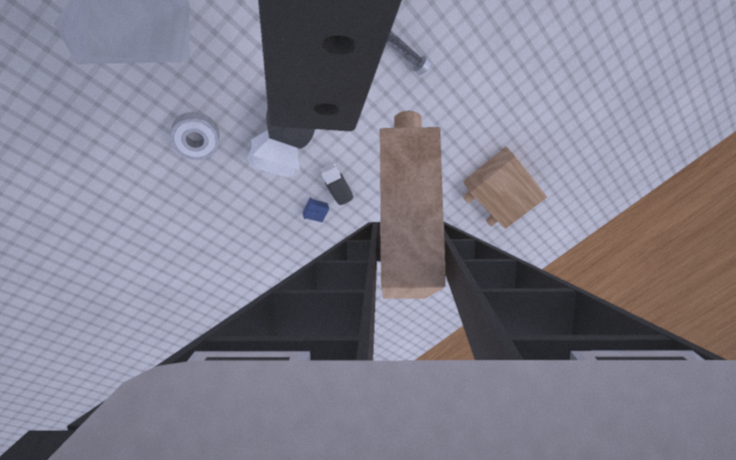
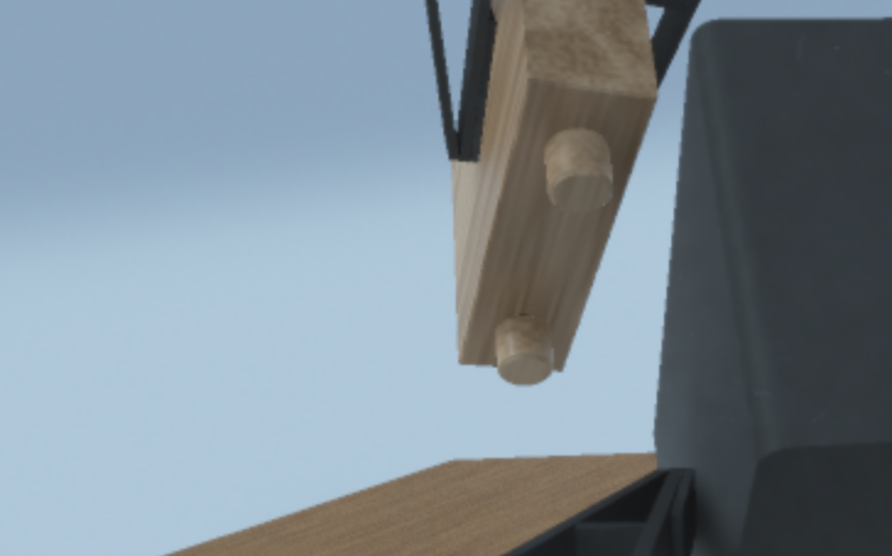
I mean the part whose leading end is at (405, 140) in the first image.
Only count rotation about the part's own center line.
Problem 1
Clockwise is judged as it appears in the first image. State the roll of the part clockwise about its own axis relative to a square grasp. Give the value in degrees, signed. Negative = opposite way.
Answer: 0.0
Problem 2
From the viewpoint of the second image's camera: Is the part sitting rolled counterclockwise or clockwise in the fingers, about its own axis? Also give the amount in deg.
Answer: 0.0 deg
